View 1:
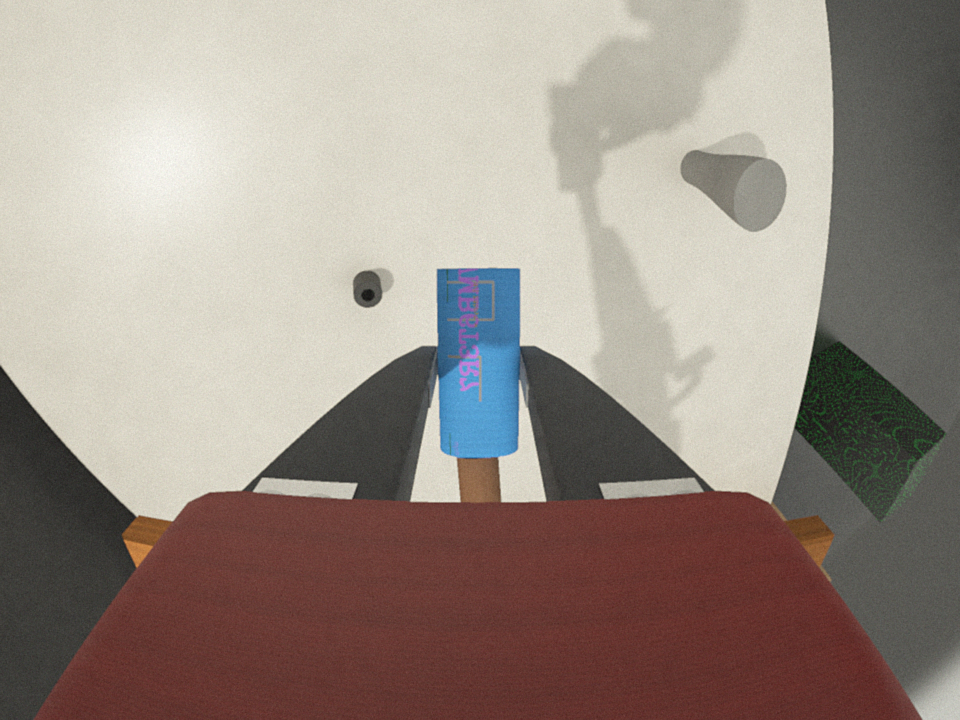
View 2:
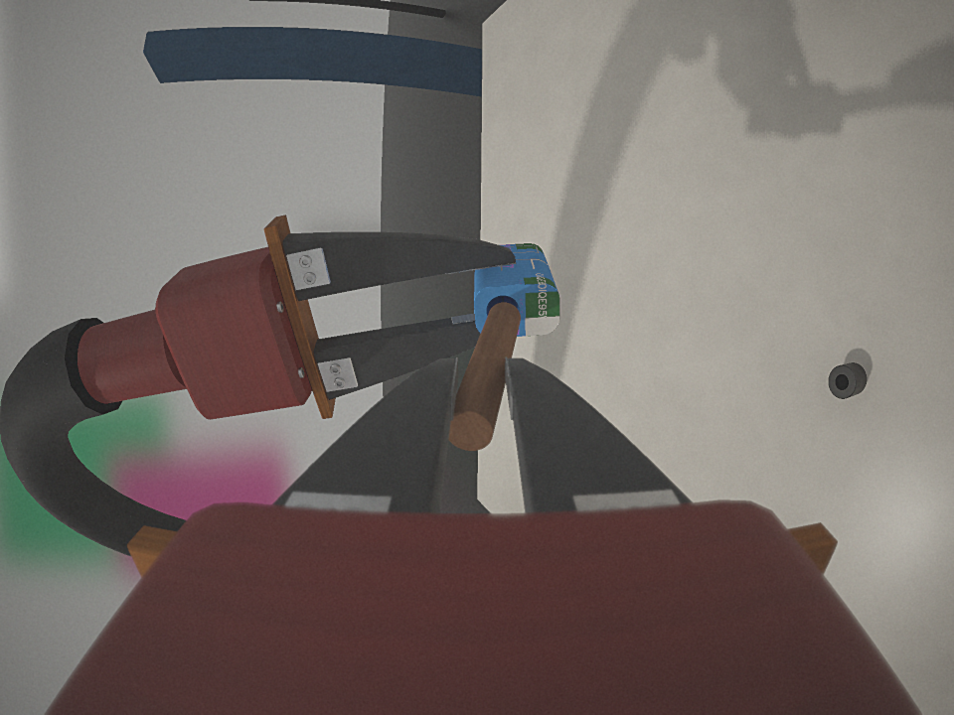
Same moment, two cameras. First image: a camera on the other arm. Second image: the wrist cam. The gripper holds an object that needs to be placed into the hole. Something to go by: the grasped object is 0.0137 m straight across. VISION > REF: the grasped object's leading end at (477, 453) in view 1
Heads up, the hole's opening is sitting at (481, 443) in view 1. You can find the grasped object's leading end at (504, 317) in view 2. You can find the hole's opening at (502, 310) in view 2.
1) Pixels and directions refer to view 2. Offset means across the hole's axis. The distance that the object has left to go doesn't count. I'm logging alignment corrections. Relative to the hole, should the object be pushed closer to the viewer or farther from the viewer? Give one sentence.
It should be pushed closer to the viewer.

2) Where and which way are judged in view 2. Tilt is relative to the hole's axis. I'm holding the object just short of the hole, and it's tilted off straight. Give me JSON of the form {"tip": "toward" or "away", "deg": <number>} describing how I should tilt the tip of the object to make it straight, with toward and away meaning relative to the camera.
{"tip": "toward", "deg": 4}

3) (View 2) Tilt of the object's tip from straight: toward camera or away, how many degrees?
Away, 4°
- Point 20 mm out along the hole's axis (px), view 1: (481, 498)
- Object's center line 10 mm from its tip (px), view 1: (479, 483)
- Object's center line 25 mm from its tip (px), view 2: (496, 343)
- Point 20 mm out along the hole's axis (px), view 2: (504, 332)
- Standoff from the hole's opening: 0.0039 m
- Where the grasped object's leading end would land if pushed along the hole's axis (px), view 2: (504, 313)
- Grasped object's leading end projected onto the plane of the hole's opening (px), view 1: (477, 442)

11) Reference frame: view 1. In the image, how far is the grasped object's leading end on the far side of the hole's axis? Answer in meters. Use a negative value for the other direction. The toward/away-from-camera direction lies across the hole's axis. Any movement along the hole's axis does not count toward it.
0.0004
